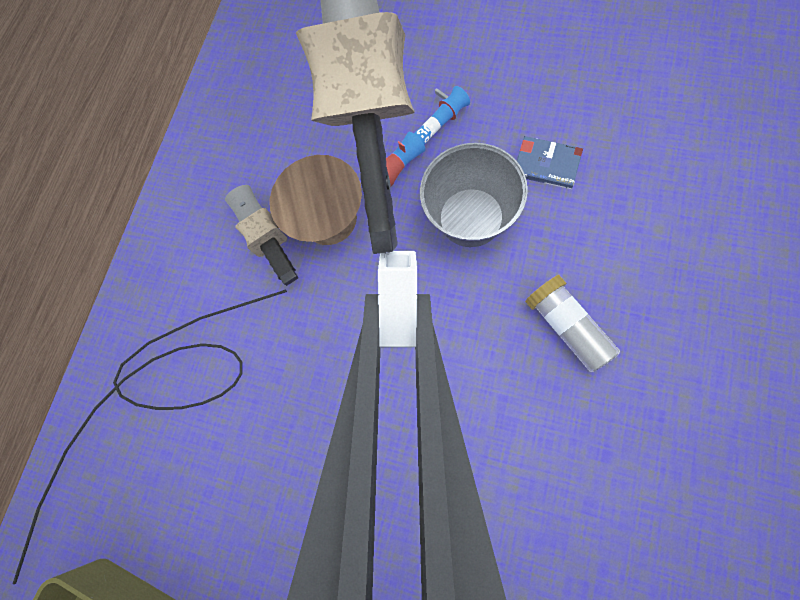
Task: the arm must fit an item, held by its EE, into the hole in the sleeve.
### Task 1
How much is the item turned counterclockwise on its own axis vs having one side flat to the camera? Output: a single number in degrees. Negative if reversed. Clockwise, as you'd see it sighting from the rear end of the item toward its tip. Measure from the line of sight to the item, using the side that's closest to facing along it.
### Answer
-10
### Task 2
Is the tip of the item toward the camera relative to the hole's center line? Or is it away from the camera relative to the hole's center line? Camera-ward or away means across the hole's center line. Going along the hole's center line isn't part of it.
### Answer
away
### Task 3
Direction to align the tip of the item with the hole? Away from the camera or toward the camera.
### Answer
toward
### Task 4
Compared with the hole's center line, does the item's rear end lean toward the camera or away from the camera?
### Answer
away
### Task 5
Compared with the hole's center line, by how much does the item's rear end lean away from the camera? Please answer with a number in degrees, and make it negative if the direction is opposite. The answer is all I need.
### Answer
9
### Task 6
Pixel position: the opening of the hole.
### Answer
(397, 259)
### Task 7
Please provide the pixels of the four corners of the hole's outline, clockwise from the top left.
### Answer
(386, 253), (408, 253), (409, 266), (385, 266)
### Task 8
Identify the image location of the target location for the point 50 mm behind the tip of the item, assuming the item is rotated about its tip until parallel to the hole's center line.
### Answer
(382, 45)
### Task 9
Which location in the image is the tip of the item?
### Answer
(385, 249)
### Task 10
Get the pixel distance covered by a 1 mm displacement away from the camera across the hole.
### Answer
1.2
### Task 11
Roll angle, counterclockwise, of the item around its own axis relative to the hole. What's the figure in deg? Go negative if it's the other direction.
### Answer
-6
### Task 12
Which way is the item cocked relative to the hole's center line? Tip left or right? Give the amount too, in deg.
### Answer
right, 8°
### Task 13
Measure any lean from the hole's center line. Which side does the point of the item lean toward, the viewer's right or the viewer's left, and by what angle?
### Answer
The viewer's right, 8°
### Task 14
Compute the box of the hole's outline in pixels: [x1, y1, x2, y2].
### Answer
[385, 253, 409, 266]
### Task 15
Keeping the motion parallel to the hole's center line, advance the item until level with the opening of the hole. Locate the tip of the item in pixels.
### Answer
(385, 256)
